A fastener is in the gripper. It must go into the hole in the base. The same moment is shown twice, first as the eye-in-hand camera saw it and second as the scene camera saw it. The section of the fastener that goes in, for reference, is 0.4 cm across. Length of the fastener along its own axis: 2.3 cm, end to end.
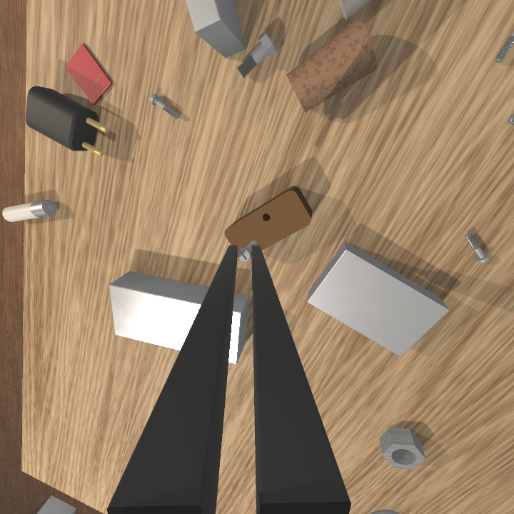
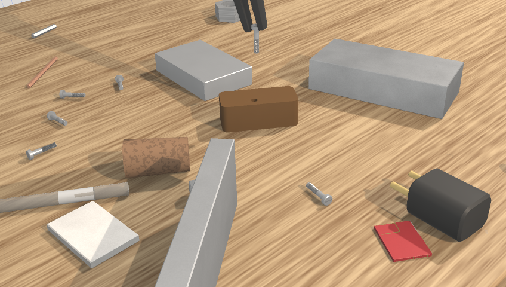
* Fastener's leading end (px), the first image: [254, 243]
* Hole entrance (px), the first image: [266, 217]
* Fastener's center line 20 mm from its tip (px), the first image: [245, 254]
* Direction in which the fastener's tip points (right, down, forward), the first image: [0.24, -0.33, 0.91]
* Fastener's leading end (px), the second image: [256, 52]
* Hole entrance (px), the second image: [254, 100]
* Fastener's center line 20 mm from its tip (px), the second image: [256, 28]
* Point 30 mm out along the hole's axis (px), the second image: [253, 65]
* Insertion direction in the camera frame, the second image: [0.02, 0.86, 0.52]
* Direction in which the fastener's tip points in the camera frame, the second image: [0.02, 0.83, 0.55]
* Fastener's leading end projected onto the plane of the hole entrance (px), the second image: [257, 96]
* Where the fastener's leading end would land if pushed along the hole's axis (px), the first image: [266, 226]

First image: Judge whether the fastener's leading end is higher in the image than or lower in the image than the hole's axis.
Lower

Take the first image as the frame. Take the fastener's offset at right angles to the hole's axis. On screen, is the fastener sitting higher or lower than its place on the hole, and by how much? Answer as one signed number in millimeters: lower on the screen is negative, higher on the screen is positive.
-6.8 mm

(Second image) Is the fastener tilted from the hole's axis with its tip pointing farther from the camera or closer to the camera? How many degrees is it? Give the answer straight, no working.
Farther, 2°

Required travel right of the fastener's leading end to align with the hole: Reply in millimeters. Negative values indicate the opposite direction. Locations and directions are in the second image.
-2.8

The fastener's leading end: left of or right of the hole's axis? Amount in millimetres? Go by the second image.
Right, 2.8 mm

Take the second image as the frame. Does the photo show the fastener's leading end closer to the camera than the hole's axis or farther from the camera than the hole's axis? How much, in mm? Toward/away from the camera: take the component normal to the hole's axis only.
Farther, 6.1 mm

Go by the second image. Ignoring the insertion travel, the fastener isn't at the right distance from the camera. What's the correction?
Bring it closer to the camera.
